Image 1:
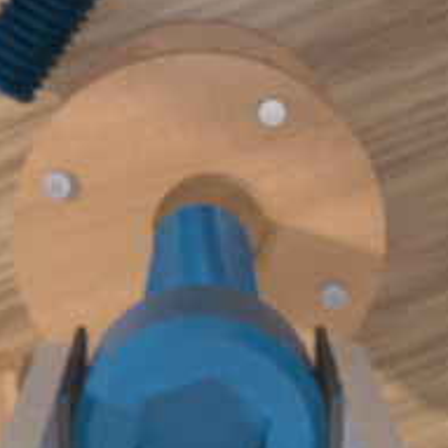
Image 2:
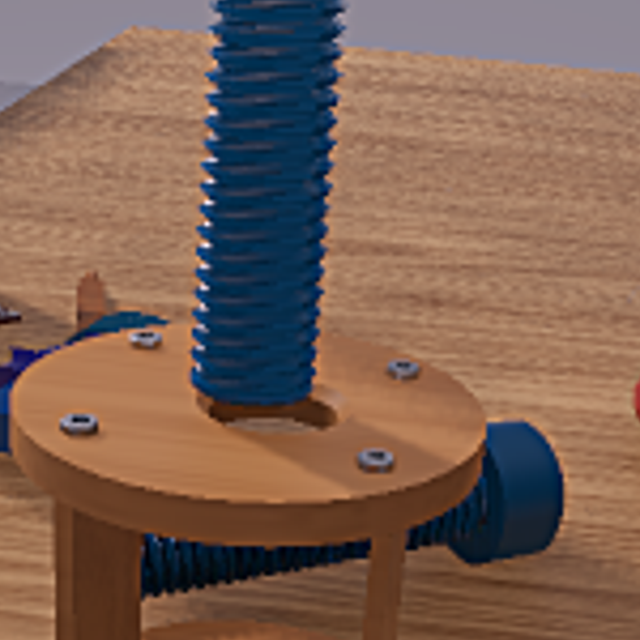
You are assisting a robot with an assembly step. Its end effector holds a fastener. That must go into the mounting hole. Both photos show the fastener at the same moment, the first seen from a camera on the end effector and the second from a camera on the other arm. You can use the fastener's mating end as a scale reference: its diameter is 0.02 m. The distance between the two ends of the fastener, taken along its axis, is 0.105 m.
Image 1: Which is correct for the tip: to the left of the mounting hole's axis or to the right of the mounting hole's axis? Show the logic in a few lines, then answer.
Tip at [201, 250], mounting hole at [214, 232]
Gap along the axis ≈ 2.9 mm
Pushed straight in, it lands at [201, 247]
Its miss has a component of 12.6 px to the left
Scale that way ≈ 5.02 px/mm
Offset = 12.6 / 5.02 = 2.5 mm
Final answer: left
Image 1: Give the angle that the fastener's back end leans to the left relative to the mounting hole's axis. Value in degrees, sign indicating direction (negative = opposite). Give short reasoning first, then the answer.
Tip at [201, 250]
50 mm back along its center line: [201, 320]
If it were straight, that would be at [201, 333]
The difference has a component of 0.1 px to the left
At about 6.24 px/mm, that's 0.1 / 6.24 = 0.0 mm
Its back end leans asin(0.0 / 50) = 0° that way
Final answer: 0
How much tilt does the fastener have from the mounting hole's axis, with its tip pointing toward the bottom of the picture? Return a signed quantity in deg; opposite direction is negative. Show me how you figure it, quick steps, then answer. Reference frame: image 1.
Tip at [201, 250]
50 mm back along its center line: [201, 320]
If it were straight, that would be at [201, 333]
The difference has a component of 12.7 px toward the top of the picture
At about 5.95 px/mm, that's 12.7 / 5.95 = 2.1 mm
Its back end leans asin(2.1 / 50) = 2° that way, so its tip points toward the bottom of the picture
Final answer: 2
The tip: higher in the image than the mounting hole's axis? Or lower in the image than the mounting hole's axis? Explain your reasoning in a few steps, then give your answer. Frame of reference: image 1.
Tip at [201, 250], mounting hole at [214, 232]
Gap along the axis ≈ 2.9 mm
Pushed straight in, it lands at [201, 247]
Its miss has a component of 14.5 px toward the bottom of the picture
Scale that way ≈ 4.86 px/mm
Offset = 14.5 / 4.86 = 3.0 mm
Final answer: lower
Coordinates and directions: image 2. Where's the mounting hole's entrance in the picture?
[274, 402]
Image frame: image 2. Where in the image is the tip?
[251, 387]
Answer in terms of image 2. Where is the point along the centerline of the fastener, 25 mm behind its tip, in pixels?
[263, 229]
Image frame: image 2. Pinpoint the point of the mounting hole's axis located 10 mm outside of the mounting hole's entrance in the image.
[277, 342]
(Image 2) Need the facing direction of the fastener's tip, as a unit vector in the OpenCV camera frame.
[-0.09, 0.90, 0.42]
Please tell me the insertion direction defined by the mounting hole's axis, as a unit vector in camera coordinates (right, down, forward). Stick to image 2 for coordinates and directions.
[-0.08, 0.89, 0.45]
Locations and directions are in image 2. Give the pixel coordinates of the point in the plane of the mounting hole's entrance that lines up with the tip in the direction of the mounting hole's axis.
[250, 404]
